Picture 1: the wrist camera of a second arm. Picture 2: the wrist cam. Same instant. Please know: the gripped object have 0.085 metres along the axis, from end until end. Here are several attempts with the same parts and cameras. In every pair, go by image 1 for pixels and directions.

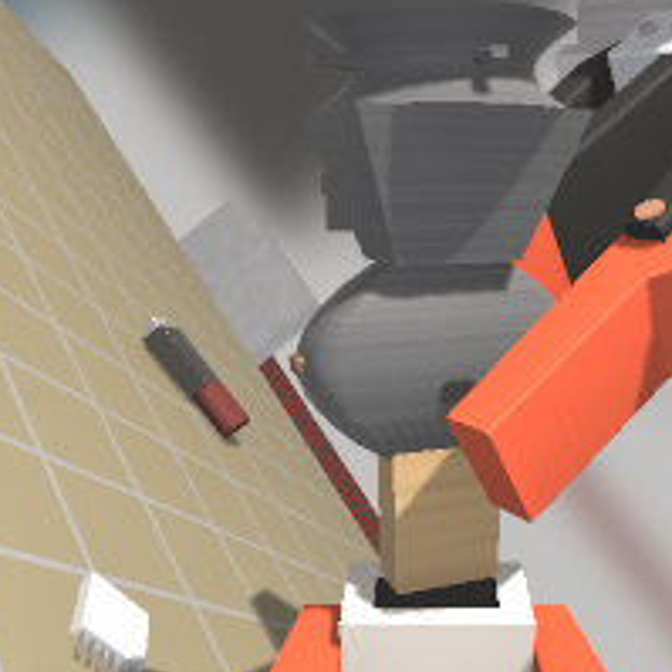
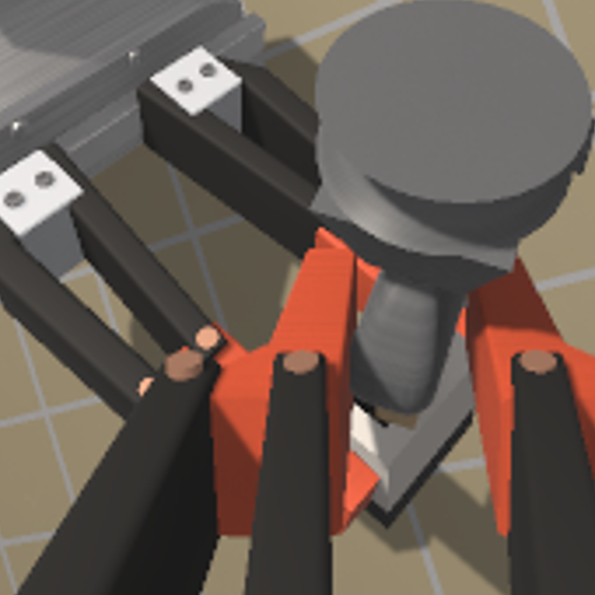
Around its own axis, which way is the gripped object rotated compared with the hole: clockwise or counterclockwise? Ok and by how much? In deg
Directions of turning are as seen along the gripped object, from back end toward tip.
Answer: 22° counterclockwise
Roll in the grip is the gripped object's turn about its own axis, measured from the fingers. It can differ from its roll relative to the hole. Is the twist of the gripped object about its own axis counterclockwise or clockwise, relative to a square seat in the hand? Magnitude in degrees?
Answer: 18° clockwise
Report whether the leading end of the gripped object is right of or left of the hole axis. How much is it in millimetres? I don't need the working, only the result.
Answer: 0.5 mm right
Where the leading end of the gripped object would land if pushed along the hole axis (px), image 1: [439, 582]

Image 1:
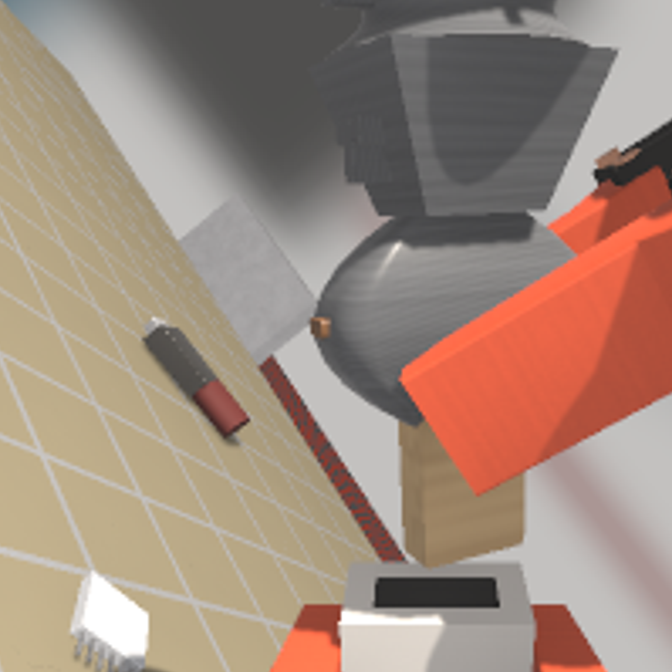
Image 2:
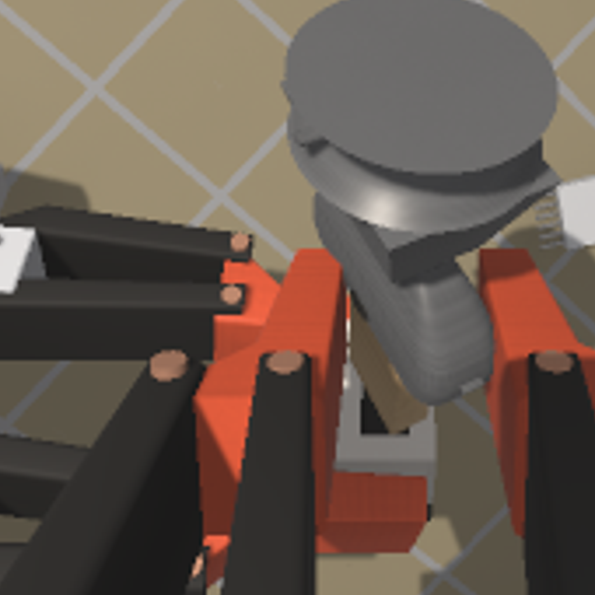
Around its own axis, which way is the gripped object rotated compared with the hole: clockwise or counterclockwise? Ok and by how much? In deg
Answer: 28° counterclockwise
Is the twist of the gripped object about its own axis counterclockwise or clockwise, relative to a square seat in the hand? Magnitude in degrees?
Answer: 28° counterclockwise
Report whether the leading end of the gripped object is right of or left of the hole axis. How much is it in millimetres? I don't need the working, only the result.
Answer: 4.7 mm right
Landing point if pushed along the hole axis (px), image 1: [463, 590]

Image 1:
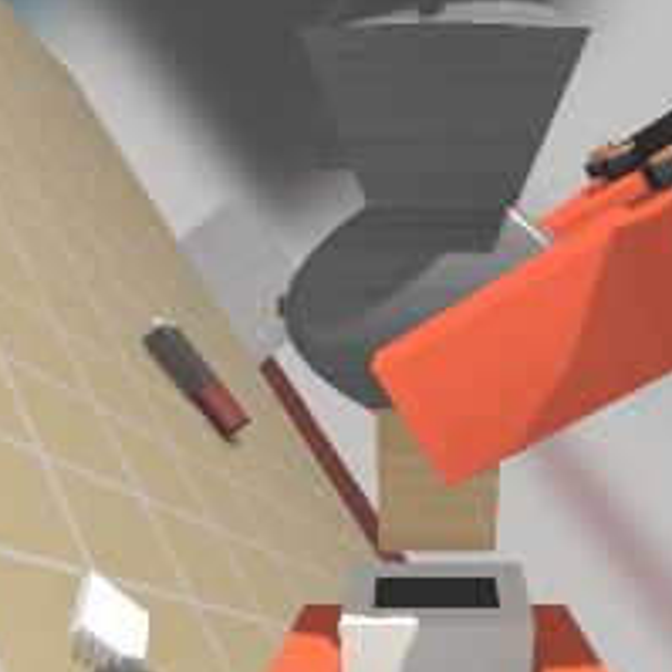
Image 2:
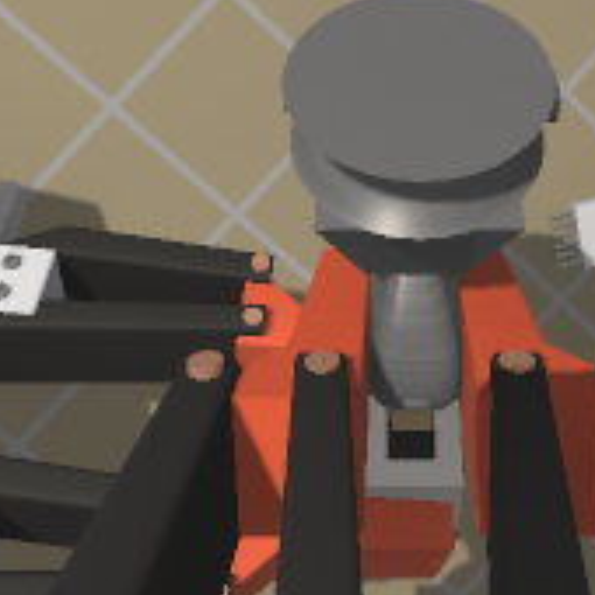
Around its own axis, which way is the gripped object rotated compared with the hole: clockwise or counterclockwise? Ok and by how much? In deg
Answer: 0°
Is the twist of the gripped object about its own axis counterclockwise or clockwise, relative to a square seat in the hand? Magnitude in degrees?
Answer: 0°
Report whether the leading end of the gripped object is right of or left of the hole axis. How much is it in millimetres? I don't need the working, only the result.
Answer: 0.0 mm
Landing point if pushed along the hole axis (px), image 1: [436, 591]

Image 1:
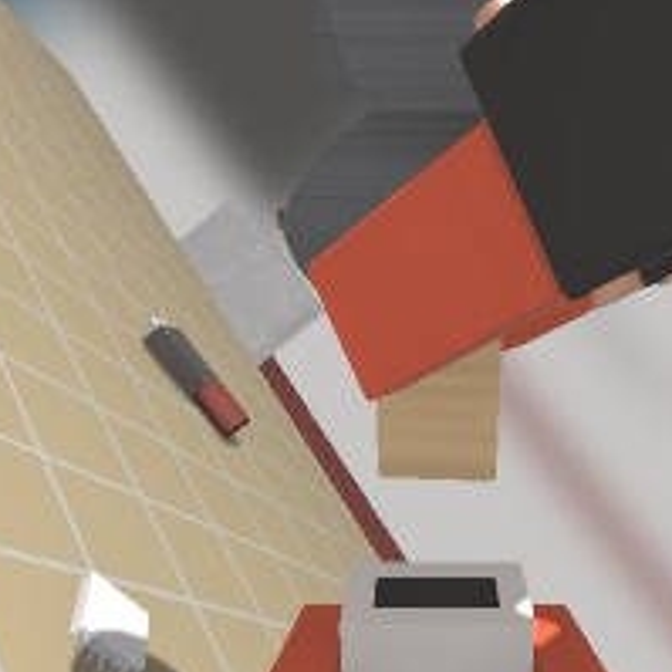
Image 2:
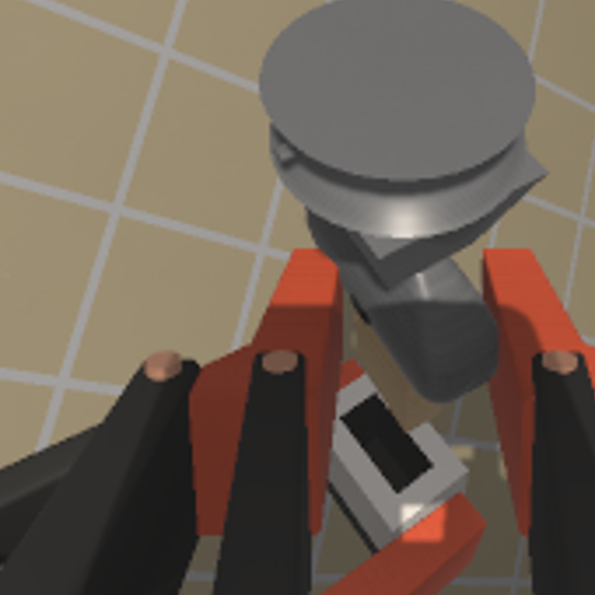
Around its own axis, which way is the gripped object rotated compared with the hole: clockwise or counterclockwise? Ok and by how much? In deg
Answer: 6° clockwise
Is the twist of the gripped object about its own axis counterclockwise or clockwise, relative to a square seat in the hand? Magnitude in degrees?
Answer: 32° counterclockwise
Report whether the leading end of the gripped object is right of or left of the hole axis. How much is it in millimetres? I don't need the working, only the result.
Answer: 0.1 mm right
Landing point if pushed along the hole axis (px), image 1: [437, 582]

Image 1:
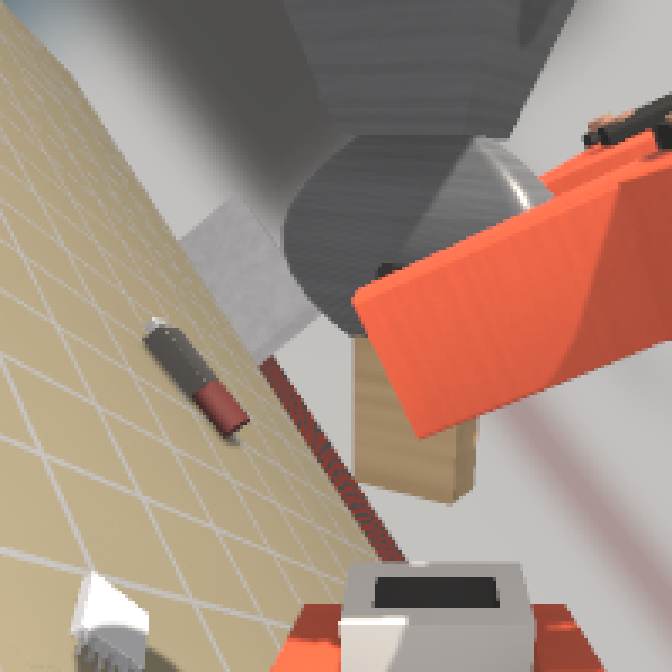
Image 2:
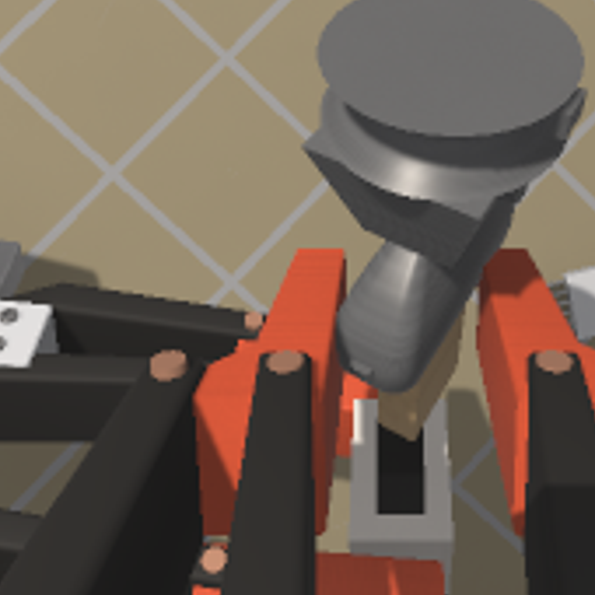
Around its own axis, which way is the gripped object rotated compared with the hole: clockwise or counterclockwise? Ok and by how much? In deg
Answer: 29° clockwise
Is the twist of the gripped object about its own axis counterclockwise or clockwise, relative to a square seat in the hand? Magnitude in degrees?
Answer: 29° clockwise
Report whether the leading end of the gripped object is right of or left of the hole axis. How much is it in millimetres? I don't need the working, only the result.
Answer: 4.1 mm left
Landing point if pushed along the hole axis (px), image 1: [412, 580]
